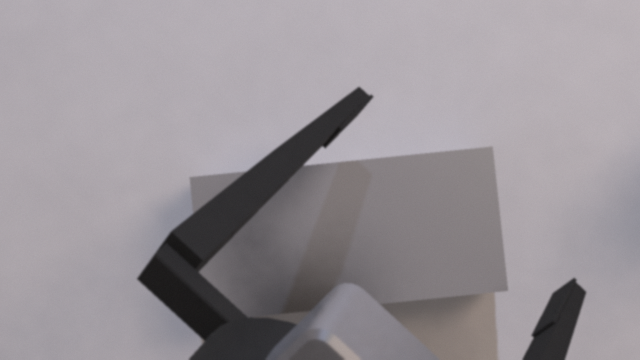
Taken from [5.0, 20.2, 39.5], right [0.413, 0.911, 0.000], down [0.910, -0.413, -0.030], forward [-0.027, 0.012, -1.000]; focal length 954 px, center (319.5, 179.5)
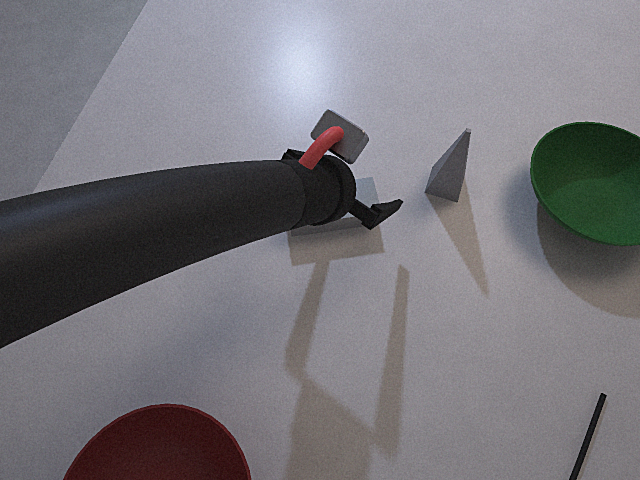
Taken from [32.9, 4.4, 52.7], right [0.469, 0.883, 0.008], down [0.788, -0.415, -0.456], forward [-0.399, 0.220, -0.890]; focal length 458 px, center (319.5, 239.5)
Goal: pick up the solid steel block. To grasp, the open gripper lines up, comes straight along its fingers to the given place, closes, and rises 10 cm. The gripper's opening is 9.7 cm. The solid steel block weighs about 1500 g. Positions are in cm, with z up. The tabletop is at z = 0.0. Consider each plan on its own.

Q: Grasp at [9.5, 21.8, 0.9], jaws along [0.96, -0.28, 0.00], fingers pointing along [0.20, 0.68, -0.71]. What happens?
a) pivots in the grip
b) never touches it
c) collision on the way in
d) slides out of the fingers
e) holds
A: c

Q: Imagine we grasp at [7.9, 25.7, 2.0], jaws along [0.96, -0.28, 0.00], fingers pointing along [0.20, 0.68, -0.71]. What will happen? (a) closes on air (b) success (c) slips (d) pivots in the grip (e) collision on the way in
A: d

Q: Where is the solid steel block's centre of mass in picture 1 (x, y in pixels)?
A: [347, 232]
